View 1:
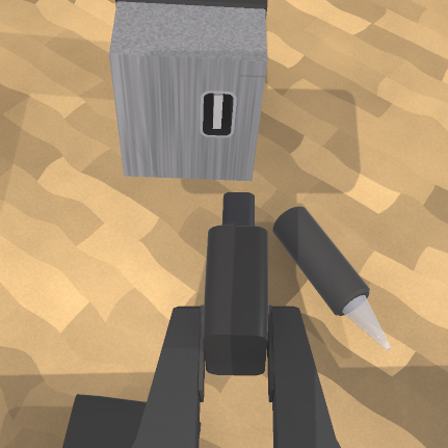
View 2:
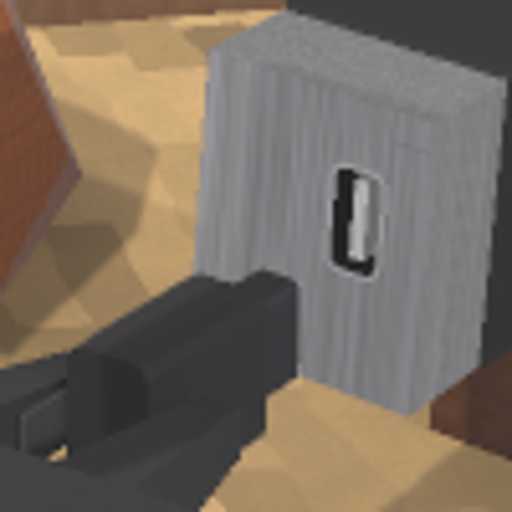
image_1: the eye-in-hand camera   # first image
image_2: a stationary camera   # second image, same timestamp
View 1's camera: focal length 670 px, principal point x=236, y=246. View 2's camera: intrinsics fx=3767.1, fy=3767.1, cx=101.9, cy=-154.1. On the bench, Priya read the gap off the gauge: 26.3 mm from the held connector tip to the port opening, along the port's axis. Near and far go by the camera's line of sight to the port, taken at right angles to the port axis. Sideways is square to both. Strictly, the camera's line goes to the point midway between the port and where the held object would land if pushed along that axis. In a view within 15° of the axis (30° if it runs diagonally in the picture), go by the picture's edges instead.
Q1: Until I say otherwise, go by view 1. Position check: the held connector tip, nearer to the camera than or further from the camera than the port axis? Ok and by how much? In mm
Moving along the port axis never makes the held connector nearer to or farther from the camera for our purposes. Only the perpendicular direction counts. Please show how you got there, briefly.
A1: View 1: tip at x=238, y=210, port at x=217, y=115
View 2: tip at x=276, y=324, port at x=355, y=222
Let g be the gap along the axis, d the offset away from view 1's camera, and s the offset to the right in view 1
s ≈ 5.1 mm
In view 1 it looks 20.7 mm out along the axis: 0.72 g + 0.7 d - 0.02 s = 20.7
In view 2 it looks 5.5 mm across the axis (down is positive): 0.75 d + 0.66 s = 5.5
Solving: g = 26.1 mm, d = 2.8 mm
=> Further, 2.8 mm

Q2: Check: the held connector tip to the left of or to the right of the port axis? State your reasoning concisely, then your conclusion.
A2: Tip at x=238, y=210, port at x=217, y=115
Gap along the axis ≈ 26.3 mm
Pushed straight in, it lands at x=238, y=123
Its miss has a component of 21.0 px to the right
Scale that way ≈ 4.13 px/mm
Offset = 21.0 / 4.13 = 5.1 mm
=> Right
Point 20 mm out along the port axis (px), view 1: x=216, y=180
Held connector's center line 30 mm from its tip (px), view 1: x=235, y=333
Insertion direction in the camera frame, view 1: [0.00, -0.84, 0.55]
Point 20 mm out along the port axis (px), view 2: x=270, y=275
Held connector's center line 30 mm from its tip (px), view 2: x=132, y=415
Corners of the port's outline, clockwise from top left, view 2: x=336, y=164, x=383, y=180, x=374, y=280, x=328, y=263
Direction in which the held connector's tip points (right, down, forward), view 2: [0.60, -0.26, 0.76]
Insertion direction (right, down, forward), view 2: [0.58, -0.25, 0.77]
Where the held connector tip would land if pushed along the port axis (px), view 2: x=388, y=252
